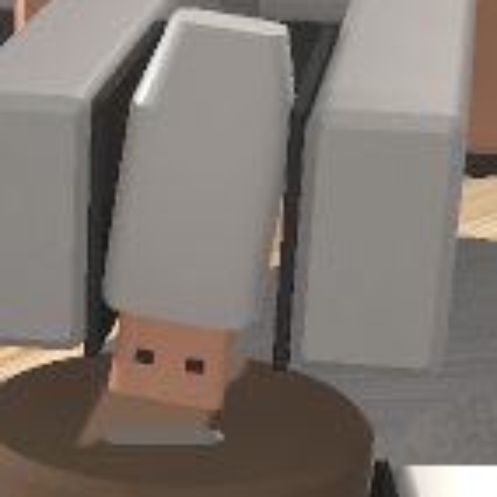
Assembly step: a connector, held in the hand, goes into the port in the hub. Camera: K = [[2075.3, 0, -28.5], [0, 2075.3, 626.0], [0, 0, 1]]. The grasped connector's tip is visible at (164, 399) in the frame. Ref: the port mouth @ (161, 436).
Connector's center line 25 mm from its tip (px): (225, 50)
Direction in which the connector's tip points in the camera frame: [-0.12, 0.88, 0.45]
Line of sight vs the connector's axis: 70°
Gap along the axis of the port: 2.9 mm
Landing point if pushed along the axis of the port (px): (162, 437)
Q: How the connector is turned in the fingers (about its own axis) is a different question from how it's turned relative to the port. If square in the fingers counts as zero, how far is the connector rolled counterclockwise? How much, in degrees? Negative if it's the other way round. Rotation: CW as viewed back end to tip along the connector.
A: 1
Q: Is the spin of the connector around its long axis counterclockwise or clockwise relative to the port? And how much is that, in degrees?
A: Clockwise, 12°
